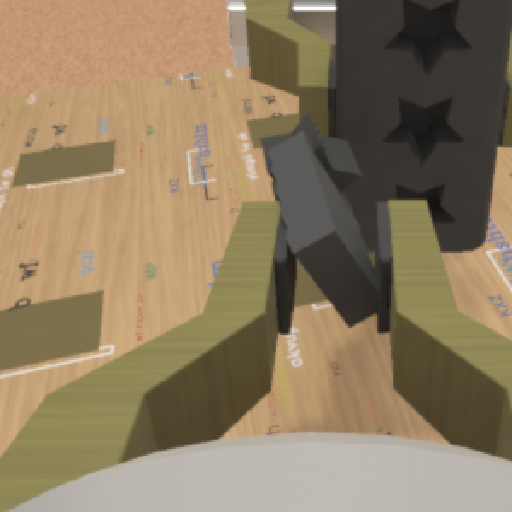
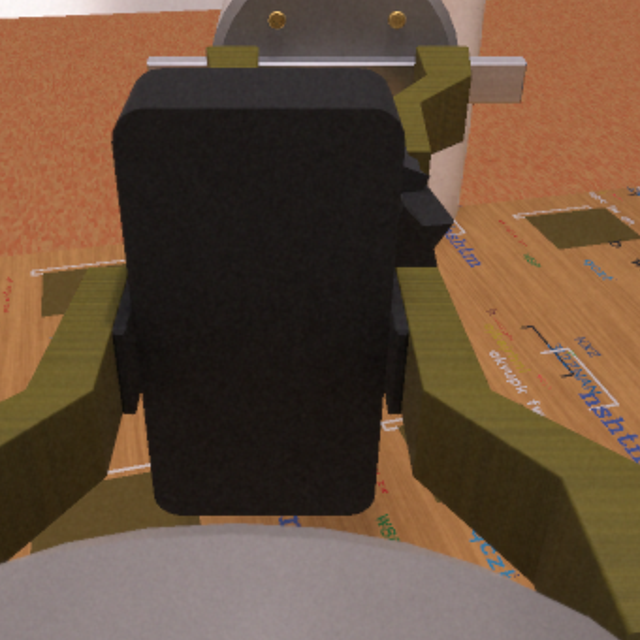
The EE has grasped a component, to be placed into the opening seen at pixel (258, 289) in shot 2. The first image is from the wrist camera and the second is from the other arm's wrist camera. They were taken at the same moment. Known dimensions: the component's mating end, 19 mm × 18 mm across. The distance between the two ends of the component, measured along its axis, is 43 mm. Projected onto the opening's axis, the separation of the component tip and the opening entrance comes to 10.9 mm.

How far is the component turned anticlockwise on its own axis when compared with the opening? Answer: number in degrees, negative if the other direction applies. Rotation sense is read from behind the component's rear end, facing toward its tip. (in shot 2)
26.5
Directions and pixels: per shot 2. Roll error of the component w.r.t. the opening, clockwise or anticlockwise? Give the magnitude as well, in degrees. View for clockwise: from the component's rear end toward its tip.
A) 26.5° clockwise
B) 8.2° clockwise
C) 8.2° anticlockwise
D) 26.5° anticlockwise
D
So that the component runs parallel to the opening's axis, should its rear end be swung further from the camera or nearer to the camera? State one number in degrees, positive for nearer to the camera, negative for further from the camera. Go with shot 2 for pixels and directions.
-2.4
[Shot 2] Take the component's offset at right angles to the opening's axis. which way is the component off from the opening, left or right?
right
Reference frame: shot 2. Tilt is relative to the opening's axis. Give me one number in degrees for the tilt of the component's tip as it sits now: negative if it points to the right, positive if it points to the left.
-12.3°
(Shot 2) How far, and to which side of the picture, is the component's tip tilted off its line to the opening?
12.3° to the right
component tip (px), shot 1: (302, 150)
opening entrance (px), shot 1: (423, 129)
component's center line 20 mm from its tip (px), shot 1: (318, 202)
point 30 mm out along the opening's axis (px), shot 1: (437, 206)
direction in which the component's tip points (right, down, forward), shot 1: [-0.25, -0.46, 0.85]
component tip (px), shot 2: (408, 248)
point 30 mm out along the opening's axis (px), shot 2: (262, 200)
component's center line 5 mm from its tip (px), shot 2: (399, 233)
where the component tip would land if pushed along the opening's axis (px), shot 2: (417, 284)
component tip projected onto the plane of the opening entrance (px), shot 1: (305, 126)
